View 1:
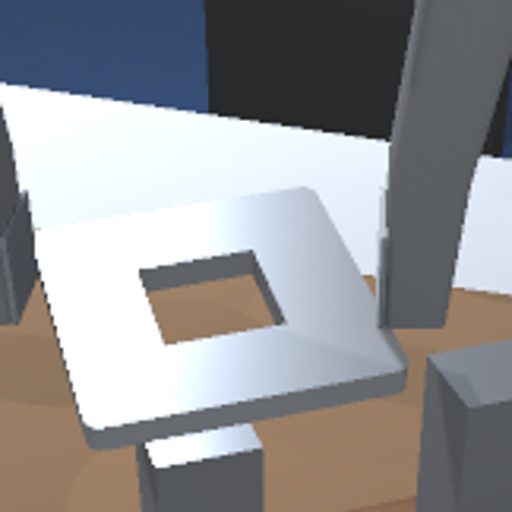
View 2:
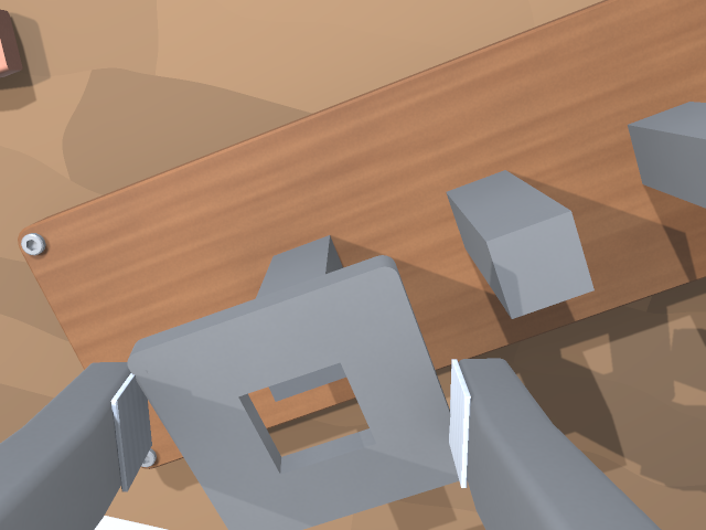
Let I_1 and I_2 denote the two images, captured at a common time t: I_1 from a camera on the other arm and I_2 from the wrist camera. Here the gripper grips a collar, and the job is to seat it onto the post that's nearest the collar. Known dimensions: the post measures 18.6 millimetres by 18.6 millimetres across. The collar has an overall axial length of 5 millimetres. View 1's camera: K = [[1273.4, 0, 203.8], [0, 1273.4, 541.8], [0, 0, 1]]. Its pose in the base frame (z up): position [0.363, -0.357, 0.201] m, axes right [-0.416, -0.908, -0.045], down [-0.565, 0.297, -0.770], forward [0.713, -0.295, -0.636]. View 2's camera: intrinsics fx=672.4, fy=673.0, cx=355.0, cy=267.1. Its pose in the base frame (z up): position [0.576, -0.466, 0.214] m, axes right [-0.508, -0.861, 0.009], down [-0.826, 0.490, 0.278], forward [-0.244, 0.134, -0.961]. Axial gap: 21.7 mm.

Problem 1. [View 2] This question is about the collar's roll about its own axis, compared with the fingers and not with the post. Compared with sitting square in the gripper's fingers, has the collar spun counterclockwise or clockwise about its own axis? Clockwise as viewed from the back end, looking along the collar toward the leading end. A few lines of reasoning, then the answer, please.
Across its leading end, its midline runs from (190, 443) to (432, 363)
Square in the fingers, that would run from (177, 409) to (438, 399)
So it's rolled about 20° counterclockwise
Final answer: counterclockwise

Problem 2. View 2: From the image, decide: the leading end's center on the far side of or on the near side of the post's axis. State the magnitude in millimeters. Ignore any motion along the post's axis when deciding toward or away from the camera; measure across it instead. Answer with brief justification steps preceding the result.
View 2: leading end at (309, 404), post at (298, 352)
View 1: leading end at (210, 320), post at (195, 427)
Let g be the gap along the axis, d the offset away from view 2's camera, and s the offset to the right in view 2
s ≈ 3.8 mm
In view 2 it looks 9.3 mm out along the axis: 0.4 g + 0.92 d - 0.03 s = 9.3
In view 1 it looks 16.9 mm out along the axis: 0.83 g - 0.54 d - 0.17 s = 16.9
Solving: g = 21.7 mm, d = 0.8 mm
Final answer: 0.8 mm to the far side

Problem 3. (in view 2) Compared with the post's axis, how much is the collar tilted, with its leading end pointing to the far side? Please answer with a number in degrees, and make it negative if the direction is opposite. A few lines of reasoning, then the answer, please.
Leading end at (309, 404)
10 mm back along its center line: (308, 439)
If it were straight, that would be at (306, 431)
The difference has a component of 7.7 px to the far side
At about 5.07 px/mm, that's 7.7 / 5.07 = 1.5 mm
Its back end leans asin(1.5 / 10) = 9° that way, so its leading end points to the near side
Final answer: -9
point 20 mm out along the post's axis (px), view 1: (189, 325)
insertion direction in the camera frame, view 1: [0.05, 0.77, 0.64]
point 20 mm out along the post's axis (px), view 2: (290, 394)
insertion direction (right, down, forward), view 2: [-0.01, -0.28, 0.96]
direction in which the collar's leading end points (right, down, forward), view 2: [-0.05, -0.43, 0.90]
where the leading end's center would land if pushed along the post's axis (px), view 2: (314, 357)
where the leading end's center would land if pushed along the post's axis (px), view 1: (215, 432)

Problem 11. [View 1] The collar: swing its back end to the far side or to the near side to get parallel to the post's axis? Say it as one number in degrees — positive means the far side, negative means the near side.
+10

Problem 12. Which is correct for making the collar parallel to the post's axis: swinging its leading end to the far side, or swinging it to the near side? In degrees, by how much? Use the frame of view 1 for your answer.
10 degrees to the near side
